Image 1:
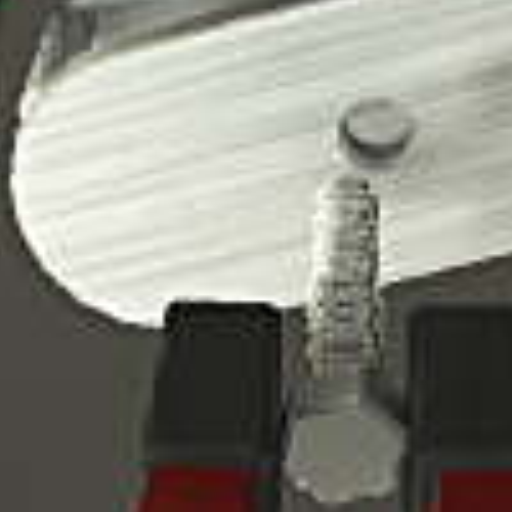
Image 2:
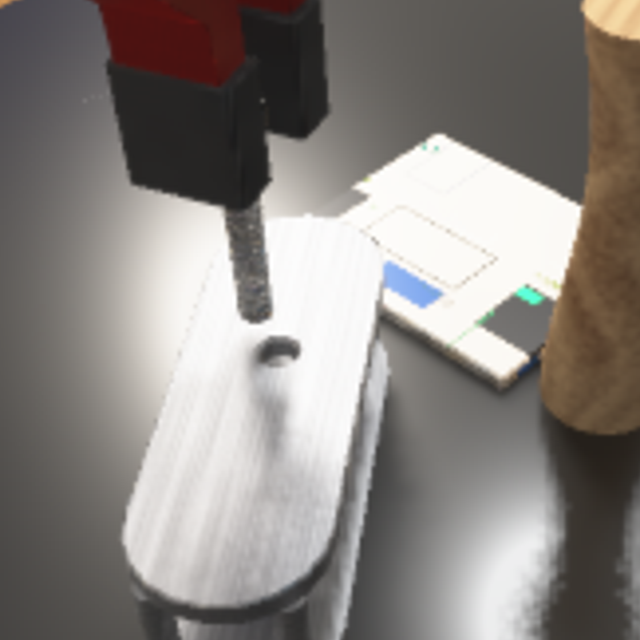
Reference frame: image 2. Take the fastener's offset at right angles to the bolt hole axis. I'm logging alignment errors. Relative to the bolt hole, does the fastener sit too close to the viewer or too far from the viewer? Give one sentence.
It sits too far from the viewer.
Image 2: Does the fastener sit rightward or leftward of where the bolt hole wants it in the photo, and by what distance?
Leftward, 2.6 mm
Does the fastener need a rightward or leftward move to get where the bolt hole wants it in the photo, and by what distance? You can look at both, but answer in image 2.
Rightward, 2.6 mm
